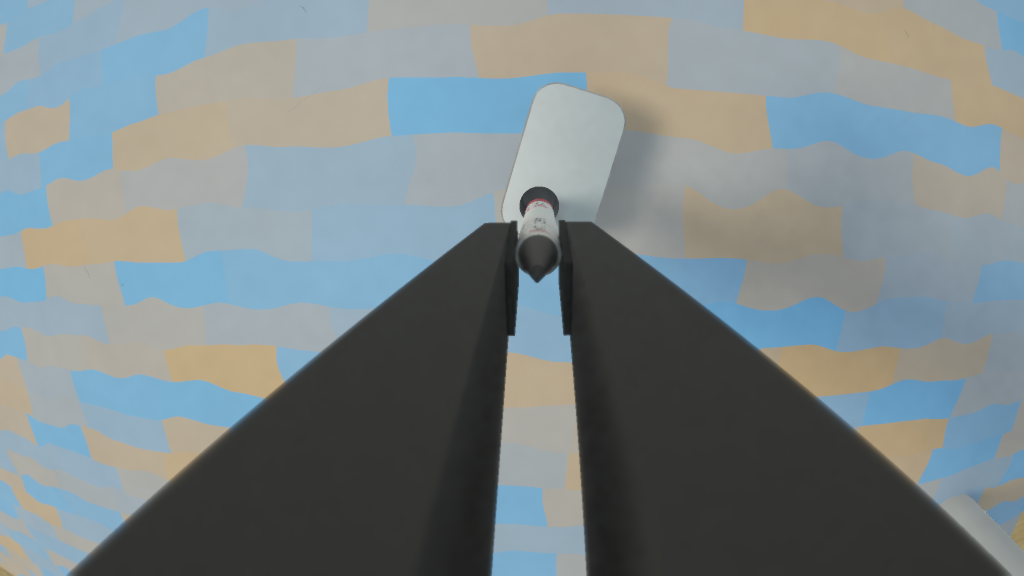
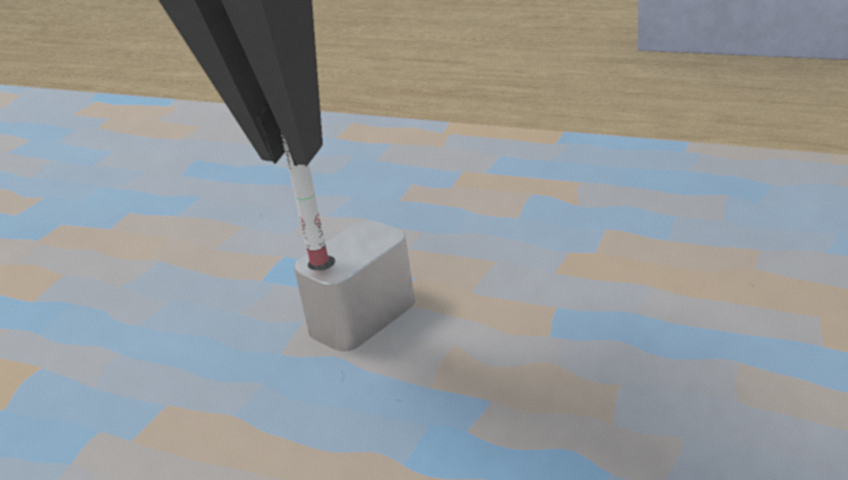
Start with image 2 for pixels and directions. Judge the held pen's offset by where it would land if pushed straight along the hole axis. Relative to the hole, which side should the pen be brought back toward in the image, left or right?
Right
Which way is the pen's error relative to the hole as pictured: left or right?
Left
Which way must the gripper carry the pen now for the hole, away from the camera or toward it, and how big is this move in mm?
Away from the camera, 2 mm.
